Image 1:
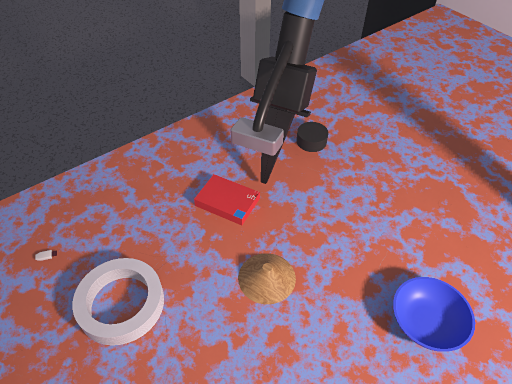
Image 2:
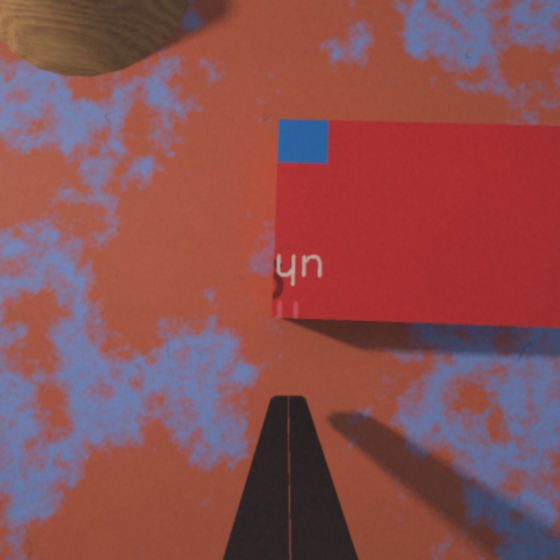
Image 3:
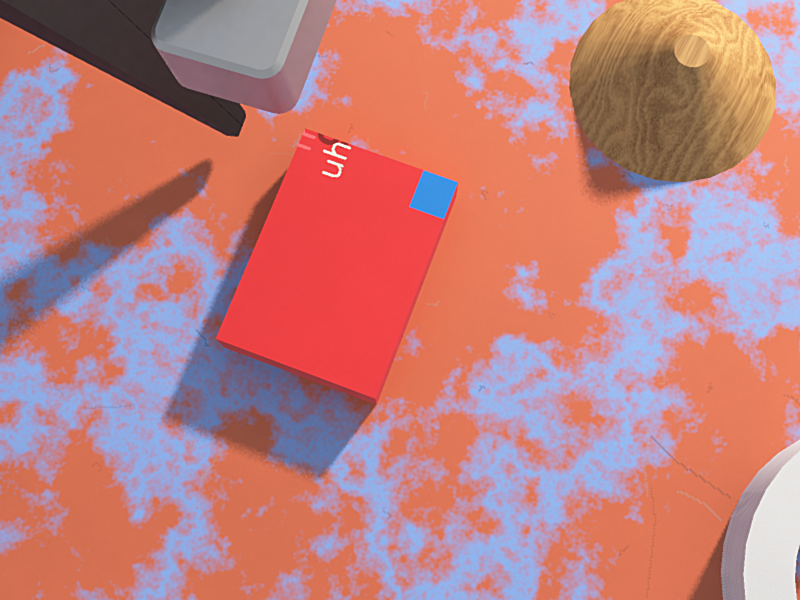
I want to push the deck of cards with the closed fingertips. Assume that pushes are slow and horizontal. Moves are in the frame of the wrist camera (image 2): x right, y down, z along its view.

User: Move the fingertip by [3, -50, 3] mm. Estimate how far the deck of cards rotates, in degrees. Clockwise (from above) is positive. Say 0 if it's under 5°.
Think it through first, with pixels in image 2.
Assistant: The push goes from [288, 400] to [297, 231].
In image 2, it goes mostly up.
The center of mass is at [408, 226].
The push's line passes left of the center of mass.
Pushing up, left of the center of mass, turns it clockwise.
Answer: 24

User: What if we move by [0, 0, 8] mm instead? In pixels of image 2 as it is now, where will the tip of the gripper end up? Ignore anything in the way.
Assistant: [287, 391]

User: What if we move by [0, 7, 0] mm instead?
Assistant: [288, 423]
